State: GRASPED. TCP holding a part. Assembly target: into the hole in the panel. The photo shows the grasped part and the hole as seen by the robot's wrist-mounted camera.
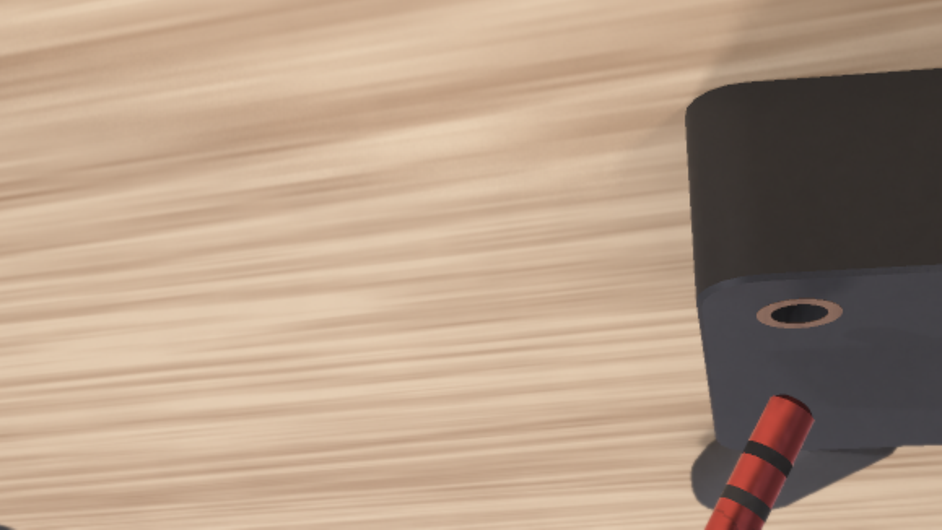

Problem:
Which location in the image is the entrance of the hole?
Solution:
[799, 313]
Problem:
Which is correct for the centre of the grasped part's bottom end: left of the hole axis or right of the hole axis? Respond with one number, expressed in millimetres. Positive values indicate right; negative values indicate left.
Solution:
-1
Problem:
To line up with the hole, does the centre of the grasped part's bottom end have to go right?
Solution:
Yes
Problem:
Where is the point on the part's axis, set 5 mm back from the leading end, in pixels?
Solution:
[765, 464]
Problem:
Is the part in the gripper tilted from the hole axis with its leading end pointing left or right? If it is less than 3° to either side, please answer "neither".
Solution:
Right
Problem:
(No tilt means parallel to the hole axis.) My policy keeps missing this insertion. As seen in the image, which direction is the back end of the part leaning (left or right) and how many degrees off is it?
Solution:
Left, 30.4 degrees
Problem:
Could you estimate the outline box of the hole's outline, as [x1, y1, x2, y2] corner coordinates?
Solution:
[770, 303, 828, 323]
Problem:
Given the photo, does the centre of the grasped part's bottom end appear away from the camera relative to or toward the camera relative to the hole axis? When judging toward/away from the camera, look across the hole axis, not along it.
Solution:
Away
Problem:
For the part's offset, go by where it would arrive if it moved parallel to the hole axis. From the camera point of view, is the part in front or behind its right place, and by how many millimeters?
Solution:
Behind, 3 mm
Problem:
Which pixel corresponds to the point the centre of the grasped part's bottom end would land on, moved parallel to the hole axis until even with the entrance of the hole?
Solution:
[787, 325]
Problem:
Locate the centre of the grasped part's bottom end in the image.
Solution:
[794, 403]
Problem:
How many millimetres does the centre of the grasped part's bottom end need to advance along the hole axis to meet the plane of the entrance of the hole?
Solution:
6 mm
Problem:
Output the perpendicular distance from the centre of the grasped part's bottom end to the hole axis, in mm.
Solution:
3 mm
